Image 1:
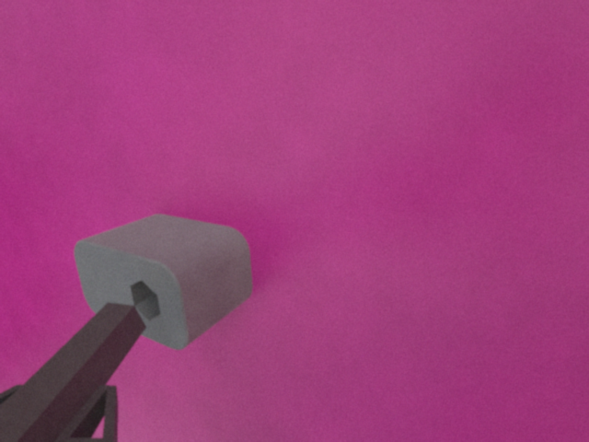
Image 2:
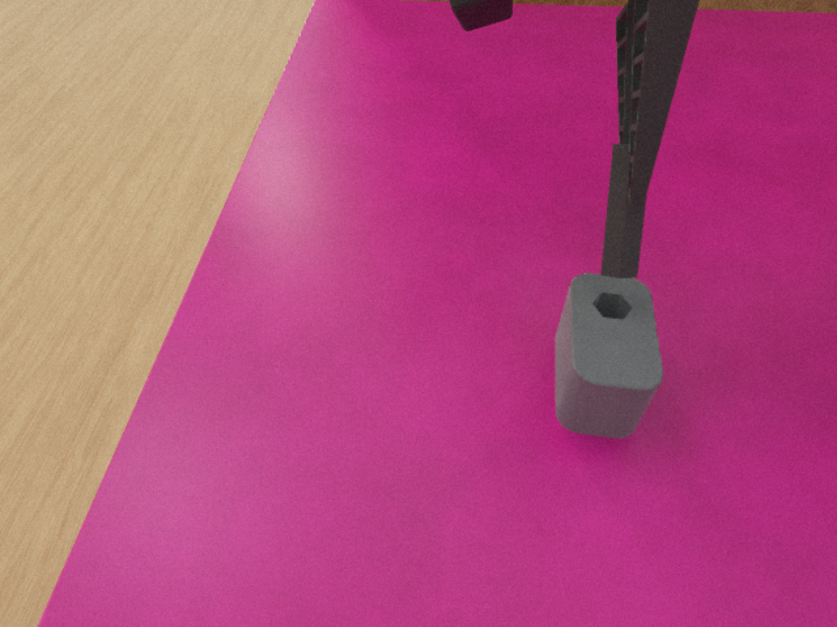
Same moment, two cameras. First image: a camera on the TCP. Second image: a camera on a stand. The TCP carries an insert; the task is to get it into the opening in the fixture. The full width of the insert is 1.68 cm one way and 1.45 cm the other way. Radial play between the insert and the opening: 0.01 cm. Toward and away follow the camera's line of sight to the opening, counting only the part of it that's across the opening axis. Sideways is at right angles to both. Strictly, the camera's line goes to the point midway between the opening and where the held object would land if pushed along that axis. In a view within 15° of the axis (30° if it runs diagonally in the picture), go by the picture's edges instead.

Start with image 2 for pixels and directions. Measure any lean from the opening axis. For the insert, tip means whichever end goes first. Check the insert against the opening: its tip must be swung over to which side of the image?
Left
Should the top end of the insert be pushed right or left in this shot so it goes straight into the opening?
Right.
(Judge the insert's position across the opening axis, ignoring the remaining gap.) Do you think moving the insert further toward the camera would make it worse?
No
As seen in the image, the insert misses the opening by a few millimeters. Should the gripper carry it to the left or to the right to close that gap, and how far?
To the right, 2.1 mm
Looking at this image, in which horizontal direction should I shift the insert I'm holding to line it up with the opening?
To the right.
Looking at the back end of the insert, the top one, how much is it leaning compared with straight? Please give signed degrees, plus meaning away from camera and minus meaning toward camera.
+29°
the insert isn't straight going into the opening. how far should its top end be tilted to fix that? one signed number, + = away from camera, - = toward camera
-29°
